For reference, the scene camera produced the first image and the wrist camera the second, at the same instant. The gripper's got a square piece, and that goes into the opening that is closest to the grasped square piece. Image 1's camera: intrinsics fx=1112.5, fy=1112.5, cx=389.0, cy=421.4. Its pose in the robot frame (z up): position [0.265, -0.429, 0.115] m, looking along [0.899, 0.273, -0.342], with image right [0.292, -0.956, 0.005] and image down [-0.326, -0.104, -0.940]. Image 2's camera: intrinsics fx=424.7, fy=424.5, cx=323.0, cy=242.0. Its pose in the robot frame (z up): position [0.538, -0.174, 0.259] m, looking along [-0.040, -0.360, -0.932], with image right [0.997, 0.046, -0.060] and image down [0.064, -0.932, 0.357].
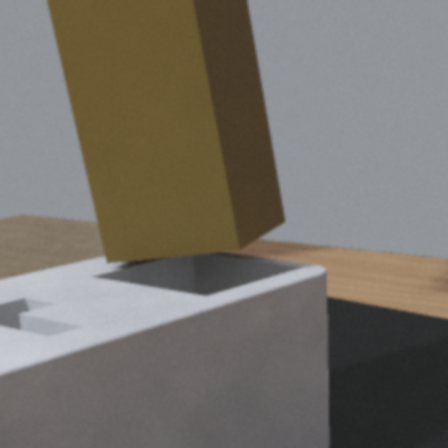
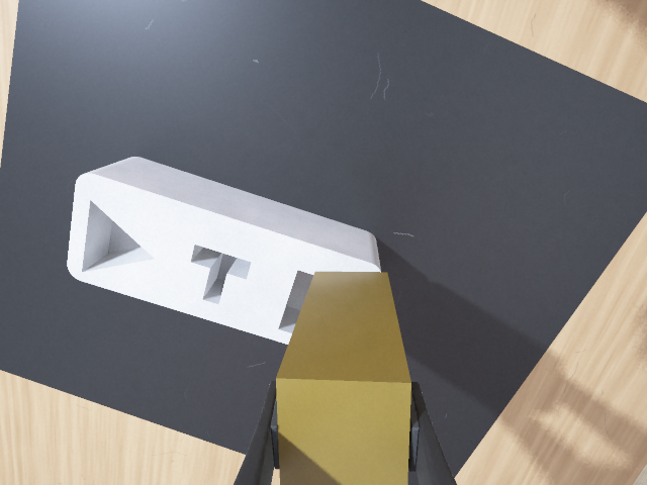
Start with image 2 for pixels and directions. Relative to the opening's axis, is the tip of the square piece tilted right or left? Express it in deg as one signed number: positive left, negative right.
-2
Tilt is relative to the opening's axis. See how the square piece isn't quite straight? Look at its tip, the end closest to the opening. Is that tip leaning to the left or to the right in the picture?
Right
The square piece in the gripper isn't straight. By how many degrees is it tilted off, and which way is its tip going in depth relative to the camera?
8°, tip away from the camera
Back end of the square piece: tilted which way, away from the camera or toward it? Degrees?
Toward the camera, 8°
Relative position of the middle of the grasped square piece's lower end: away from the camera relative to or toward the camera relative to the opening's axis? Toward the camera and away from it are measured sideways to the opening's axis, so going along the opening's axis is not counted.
Toward
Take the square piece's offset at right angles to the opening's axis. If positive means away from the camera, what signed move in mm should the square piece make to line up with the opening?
+7.3 mm
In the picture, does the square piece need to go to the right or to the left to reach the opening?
It needs to go to the left.
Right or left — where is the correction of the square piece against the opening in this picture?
Left
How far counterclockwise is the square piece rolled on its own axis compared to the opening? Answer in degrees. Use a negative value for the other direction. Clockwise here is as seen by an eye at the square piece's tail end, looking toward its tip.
19
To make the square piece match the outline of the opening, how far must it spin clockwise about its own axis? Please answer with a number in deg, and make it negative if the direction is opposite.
19
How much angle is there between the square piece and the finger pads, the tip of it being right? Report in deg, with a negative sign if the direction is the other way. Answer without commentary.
2
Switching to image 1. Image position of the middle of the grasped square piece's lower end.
(199, 242)
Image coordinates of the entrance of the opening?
(199, 272)
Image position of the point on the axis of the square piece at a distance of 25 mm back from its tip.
(181, 151)
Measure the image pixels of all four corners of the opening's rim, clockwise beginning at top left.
(90, 276), (192, 251), (303, 267), (206, 296)
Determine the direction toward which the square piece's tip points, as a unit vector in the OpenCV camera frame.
[0.14, 0.93, 0.33]
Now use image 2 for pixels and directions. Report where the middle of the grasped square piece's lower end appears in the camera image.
(350, 305)
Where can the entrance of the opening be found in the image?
(321, 311)
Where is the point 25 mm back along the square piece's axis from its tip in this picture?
(349, 324)
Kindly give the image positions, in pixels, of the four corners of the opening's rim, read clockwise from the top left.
(297, 269), (366, 291), (343, 349), (278, 329)
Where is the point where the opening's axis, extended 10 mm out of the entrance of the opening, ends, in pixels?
(320, 320)
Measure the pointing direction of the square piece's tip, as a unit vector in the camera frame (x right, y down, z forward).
[0.08, -0.22, 0.97]
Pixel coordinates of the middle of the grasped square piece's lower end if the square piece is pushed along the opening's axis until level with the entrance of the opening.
(350, 301)
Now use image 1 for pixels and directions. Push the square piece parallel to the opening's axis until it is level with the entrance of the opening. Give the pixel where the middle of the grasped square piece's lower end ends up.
(200, 258)
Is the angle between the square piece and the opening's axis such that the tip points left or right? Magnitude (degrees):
8 degrees right
